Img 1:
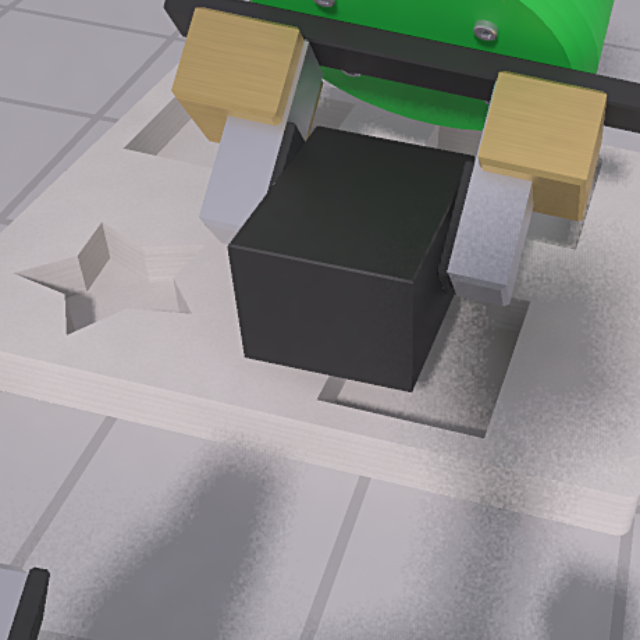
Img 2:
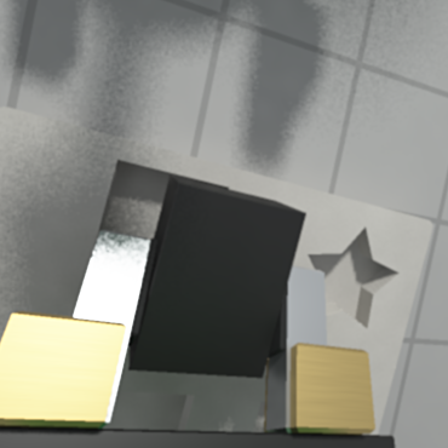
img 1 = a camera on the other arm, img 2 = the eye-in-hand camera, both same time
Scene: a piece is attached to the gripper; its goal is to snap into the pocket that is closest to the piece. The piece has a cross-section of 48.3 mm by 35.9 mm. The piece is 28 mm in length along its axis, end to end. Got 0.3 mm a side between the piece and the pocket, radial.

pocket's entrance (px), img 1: (431, 347)
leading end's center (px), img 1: (364, 307)
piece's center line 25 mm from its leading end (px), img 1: (360, 209)
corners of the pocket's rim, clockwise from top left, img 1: (385, 269), (530, 301), (484, 438), (316, 399)
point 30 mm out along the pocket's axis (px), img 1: (437, 235)
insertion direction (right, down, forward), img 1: [-0.12, 0.67, 0.73]
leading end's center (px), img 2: (206, 259)
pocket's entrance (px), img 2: (157, 245)
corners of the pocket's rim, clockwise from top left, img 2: (117, 159), (229, 187), (193, 323), (77, 309)
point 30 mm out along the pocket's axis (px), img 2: (159, 271)
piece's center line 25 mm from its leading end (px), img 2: (221, 283)
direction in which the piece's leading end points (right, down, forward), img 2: [-0.37, -0.10, 0.92]
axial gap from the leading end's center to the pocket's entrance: 7 mm
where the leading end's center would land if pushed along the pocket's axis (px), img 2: (203, 253)
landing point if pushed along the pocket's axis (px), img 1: (364, 332)
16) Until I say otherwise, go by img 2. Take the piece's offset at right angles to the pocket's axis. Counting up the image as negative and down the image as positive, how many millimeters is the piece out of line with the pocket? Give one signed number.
+4 mm
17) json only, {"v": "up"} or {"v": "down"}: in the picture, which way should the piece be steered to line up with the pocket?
{"v": "up"}
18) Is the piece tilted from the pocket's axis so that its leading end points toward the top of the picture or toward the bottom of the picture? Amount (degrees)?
0°
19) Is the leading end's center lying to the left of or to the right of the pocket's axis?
right
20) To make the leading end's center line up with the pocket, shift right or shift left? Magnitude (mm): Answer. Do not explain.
left, 15 mm
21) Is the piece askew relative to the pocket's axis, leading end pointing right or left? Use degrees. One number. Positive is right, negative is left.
-1
